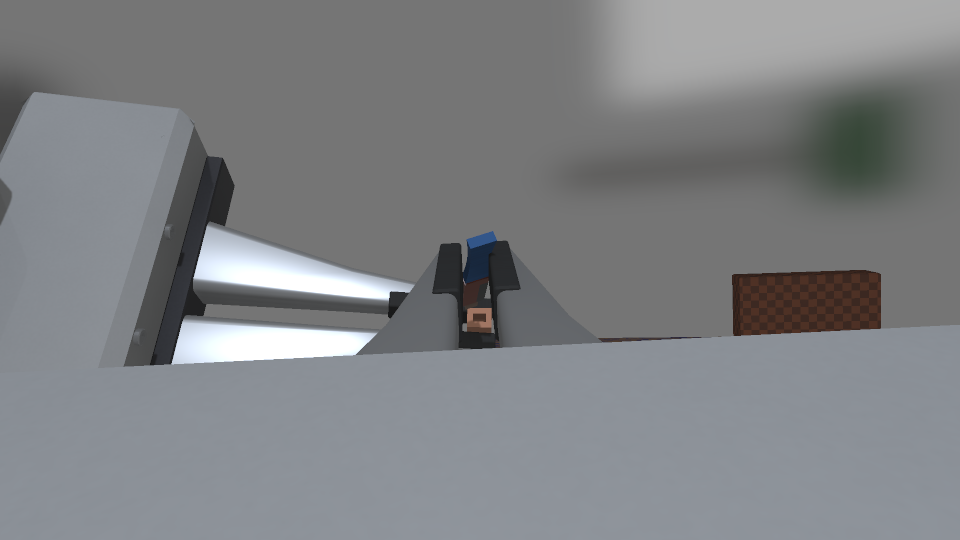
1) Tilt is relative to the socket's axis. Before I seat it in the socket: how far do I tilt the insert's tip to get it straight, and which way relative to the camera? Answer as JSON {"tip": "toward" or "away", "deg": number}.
{"tip": "toward", "deg": 2}
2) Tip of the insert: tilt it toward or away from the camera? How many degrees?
Toward, 2°
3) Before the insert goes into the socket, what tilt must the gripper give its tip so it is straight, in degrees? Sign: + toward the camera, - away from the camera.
+2°
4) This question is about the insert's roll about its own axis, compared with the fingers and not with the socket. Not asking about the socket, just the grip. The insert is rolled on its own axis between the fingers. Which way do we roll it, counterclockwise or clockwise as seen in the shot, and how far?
Clockwise, 19°
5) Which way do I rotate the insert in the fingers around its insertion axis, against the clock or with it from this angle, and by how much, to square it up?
With the clock, 19°
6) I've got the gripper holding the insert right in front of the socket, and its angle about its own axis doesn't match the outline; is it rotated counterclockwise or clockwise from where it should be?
It's rotated 22° counterclockwise from where it should be.
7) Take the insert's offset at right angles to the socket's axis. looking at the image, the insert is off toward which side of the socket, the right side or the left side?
the left side
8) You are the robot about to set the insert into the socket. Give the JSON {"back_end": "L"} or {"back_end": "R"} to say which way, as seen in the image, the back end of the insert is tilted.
{"back_end": "R"}
